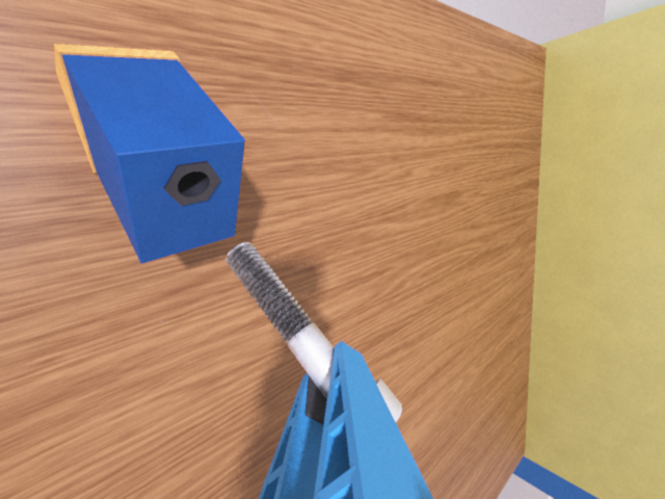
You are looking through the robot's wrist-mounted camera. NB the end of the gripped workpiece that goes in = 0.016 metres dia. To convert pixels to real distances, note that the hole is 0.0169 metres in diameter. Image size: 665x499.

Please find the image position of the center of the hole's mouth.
(194,184)

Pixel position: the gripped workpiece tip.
(239,252)

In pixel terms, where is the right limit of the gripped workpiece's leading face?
(251,244)

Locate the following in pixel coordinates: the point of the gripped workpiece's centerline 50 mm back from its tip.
(298,330)

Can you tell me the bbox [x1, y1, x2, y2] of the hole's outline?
[177, 171, 209, 197]

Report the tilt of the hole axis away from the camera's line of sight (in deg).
44°

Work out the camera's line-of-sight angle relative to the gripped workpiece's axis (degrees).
62°

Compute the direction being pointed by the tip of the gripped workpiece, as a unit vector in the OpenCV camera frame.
[-0.63, -0.71, 0.31]

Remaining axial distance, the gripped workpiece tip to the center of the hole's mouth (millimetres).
43.0 mm

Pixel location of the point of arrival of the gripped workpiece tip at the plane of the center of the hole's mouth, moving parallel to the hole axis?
(202,198)

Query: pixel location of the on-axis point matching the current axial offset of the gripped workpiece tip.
(232,241)

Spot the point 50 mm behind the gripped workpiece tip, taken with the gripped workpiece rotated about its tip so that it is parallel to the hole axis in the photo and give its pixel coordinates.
(292,332)

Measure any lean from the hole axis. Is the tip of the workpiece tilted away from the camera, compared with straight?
No

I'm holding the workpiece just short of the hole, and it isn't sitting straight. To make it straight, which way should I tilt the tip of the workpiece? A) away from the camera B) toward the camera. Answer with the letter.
A

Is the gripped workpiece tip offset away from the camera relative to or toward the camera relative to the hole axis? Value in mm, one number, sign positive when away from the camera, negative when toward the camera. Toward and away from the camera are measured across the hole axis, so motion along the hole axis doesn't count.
+11.5

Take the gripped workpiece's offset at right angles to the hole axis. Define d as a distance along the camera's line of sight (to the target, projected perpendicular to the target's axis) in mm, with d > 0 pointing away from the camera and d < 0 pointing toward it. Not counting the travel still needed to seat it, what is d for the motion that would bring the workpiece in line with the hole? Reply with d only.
-11.5

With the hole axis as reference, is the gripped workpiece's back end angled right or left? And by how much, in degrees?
Right, 3°

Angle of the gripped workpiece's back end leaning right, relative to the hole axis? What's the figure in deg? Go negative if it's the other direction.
+3
